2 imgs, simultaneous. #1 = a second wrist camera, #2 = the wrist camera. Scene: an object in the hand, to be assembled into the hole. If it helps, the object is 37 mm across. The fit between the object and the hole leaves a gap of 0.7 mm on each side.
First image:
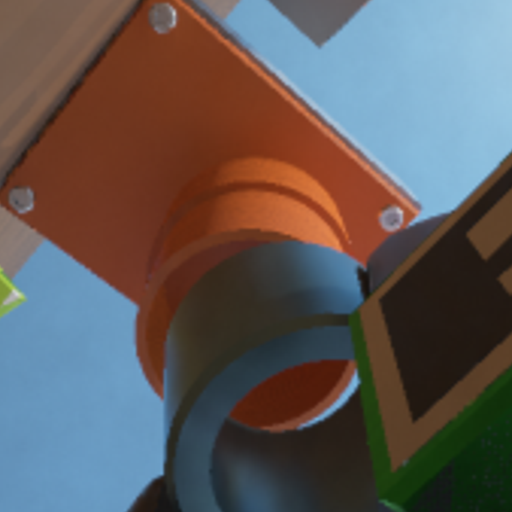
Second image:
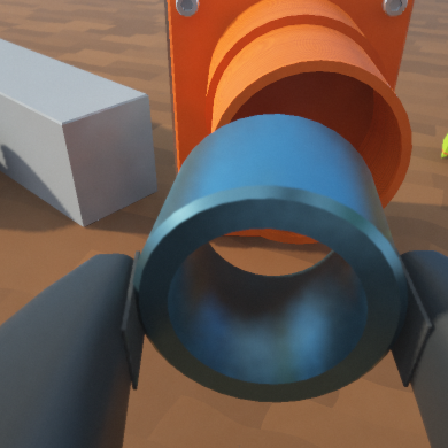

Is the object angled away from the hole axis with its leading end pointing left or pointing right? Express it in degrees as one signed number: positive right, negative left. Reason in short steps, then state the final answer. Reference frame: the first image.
Leading end at [285, 355]
20 mm back along its center line: [310, 424]
If it were straight, that would be at [290, 428]
The difference has a component of 19.7 px right
At about 7.76 px/mm, that's 19.7 / 7.76 = 2.5 mm
Its tail end leans asin(2.5 / 20) = 7° that way, so its leading end points left
Answer: -7
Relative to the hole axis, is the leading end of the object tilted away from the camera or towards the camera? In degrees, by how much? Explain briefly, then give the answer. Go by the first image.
If it were straight, the object would be seen about 28° from end-on
It's seen about 28° from end-on
Its tail end leans 28 - 28 = 0°
Answer: 0°
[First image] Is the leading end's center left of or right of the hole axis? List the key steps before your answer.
Leading end at [285, 355], hole at [250, 338]
Gap along the axis ≈ 19.9 mm
Pushed straight in, it lands at [282, 303]
Its miss has a component of 31.9 px right
Scale that way ≈ 5.46 px/mm
Offset = 31.9 / 5.46 = 5.8 mm
Answer: right
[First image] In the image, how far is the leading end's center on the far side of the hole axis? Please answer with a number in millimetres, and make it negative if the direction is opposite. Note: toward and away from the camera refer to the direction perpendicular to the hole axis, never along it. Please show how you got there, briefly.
The first image: leading end at [285, 355], hole at [250, 338]
The second image: leading end at [271, 215], hole at [308, 163]
Let g be the gap along the axis, d the offset away from the first image's camera, and s the offset to the right in the first image
s ≈ 5.8 mm
In the first image it looks 2.4 mm out along the axis: 0.44 g + 0.9 d - 0.04 s = 2.4
In the second image it looks 7.1 mm out along the axis: 0.48 g - 0.33 d - 0.81 s = 7.1
Solving: g = 19.9 mm, d = -6.8 mm
Answer: -6.8
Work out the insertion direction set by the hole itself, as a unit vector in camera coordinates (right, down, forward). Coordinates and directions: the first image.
[-0.05, -0.34, 0.94]
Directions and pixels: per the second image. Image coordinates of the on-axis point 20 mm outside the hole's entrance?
[321, 215]
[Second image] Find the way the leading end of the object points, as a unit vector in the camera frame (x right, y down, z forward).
[0.12, -0.55, 0.82]
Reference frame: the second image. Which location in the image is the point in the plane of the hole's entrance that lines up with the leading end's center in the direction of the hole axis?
[266, 163]
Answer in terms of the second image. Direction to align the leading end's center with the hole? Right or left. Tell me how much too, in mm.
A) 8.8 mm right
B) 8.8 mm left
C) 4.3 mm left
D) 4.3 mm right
A
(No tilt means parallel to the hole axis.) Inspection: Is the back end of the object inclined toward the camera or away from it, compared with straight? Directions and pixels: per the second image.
The back end is inclined 6° toward the camera.
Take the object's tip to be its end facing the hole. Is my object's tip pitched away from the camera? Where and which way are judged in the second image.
Yes.
